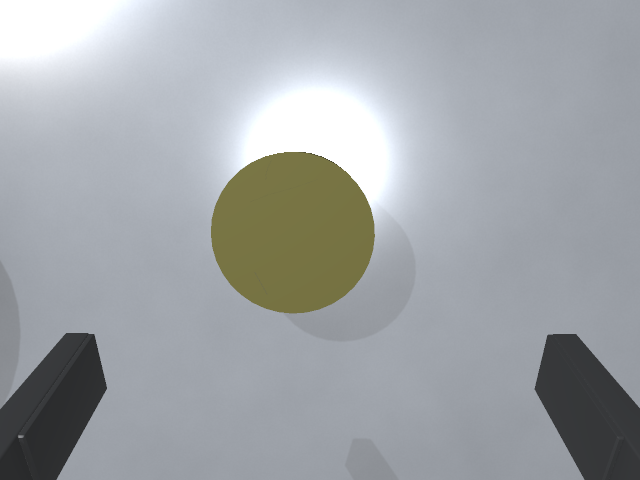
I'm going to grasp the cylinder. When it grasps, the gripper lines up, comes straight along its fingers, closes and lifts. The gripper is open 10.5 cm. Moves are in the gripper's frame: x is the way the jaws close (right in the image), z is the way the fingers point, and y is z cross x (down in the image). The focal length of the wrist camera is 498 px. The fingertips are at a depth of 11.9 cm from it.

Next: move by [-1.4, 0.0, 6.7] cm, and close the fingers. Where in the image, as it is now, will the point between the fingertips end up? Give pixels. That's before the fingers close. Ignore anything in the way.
[283, 242]

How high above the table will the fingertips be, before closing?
3.3 cm

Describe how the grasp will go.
The fingers miss it, and close on air.
